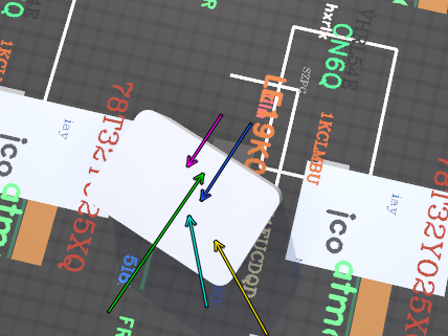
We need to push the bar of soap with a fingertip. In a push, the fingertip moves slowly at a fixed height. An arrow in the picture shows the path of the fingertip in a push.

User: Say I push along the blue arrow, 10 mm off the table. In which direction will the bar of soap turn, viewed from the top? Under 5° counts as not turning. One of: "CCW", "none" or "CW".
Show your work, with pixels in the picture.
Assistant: The push goes from (250, 124) to (201, 199).
In the picture, it goes mostly down.
The center of mass is at (190, 194).
The push's line passes right of the center of mass.
Pushing down, right of the center of mass, turns it clockwise.
Answer: CW
